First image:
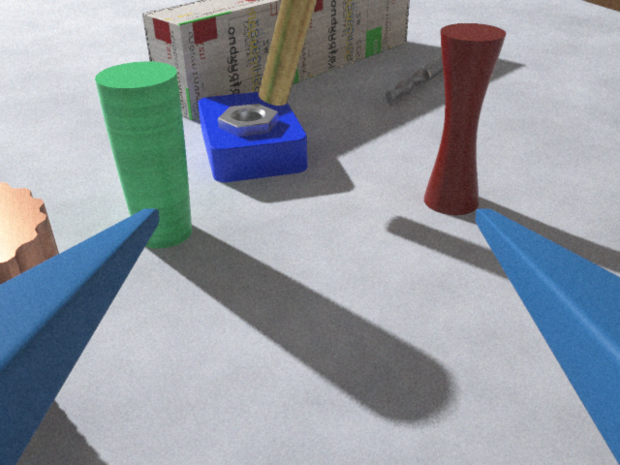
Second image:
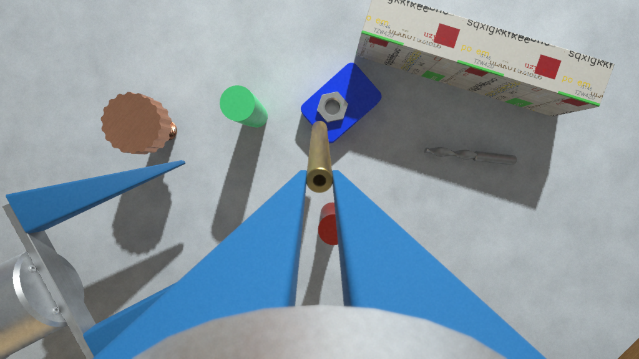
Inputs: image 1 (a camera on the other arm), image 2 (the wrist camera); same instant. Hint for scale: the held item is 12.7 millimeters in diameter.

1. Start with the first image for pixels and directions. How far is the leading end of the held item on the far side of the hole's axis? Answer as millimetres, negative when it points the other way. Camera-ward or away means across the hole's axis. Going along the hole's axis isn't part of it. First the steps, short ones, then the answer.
Bottom at (273, 97), hole at (248, 114)
Gap along the axis ≈ 15.6 mm
Pushed straight in, it lands at (274, 131)
Its miss has a component of 18.3 px towards the camera
Scale that way ≈ 0.9 px/mm
Offset = 18.3 / 0.9 = 20.3 mm
Final answer: -20.3

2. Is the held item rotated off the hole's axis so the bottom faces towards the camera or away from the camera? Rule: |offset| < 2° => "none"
Away

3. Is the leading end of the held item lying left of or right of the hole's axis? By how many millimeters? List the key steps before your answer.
Bottom at (273, 97), hole at (248, 114)
Gap along the axis ≈ 15.6 mm
Pushed straight in, it lands at (274, 131)
Its miss has a component of 25.6 px right
Scale that way ≈ 2.24 px/mm
Offset = 25.6 / 2.24 = 11.4 mm
Final answer: Right, 11.4 mm

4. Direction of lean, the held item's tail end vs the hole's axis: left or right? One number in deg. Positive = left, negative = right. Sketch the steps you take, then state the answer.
Bottom at (273, 97)
30 mm back along its center line: (291, 30)
If it were straight, that would be at (269, 24)
The difference has a component of 20.9 px right
At about 2.55 px/mm, that's 20.9 / 2.55 = 8.2 mm
Its tail end leans asin(8.2 / 30) = 16° that way, so its bottom points left
Final answer: -16
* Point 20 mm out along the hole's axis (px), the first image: (244, 72)
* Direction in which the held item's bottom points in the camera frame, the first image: [-0.28, 0.73, 0.62]
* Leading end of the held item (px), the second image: (319, 128)
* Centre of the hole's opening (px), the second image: (332, 106)
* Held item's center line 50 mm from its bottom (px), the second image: (319, 143)
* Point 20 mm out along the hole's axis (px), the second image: (332, 102)
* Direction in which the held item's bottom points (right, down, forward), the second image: [0.00, -0.36, 0.93]
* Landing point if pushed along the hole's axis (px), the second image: (319, 130)
